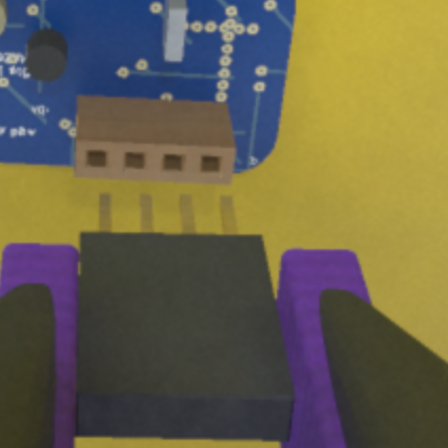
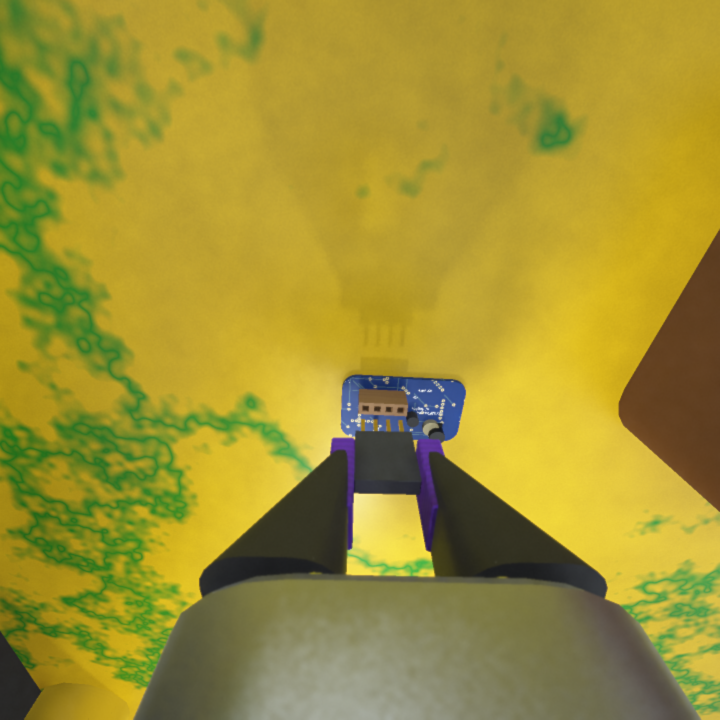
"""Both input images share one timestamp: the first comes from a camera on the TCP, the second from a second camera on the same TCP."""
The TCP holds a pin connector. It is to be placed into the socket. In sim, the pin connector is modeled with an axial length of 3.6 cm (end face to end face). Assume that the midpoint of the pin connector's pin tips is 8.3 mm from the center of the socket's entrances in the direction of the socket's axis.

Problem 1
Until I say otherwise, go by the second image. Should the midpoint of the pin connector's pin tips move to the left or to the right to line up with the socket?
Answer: Right
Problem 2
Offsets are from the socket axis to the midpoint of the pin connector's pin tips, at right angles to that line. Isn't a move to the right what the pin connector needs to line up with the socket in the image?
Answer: Yes
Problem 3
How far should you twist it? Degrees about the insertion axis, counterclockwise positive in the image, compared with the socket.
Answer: -2
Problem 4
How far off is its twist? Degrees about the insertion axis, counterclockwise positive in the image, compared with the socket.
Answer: +2
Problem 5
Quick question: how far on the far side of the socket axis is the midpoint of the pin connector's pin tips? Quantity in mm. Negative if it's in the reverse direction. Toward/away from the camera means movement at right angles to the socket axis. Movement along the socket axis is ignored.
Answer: 0.0
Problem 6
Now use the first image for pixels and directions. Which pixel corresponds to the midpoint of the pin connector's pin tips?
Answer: (165, 199)
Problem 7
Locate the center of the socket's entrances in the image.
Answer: (154, 162)
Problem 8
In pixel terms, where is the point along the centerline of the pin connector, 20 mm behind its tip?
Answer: (174, 305)
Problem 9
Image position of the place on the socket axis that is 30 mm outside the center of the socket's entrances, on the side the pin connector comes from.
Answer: (165, 317)
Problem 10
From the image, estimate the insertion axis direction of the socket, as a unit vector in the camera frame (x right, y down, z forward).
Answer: [0.01, -0.44, 0.90]
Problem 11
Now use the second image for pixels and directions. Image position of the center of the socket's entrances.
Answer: (382, 409)
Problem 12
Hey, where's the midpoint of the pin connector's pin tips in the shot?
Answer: (381, 421)
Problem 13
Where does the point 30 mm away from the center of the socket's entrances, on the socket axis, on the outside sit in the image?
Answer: (387, 456)
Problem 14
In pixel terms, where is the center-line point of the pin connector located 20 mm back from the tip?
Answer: (384, 453)
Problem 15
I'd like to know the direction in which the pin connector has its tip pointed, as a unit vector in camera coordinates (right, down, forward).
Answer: [0.01, -0.44, 0.90]
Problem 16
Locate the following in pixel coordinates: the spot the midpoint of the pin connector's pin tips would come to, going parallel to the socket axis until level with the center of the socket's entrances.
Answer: (380, 409)
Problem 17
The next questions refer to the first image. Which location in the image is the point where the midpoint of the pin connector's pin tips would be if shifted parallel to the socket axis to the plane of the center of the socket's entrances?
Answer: (162, 162)
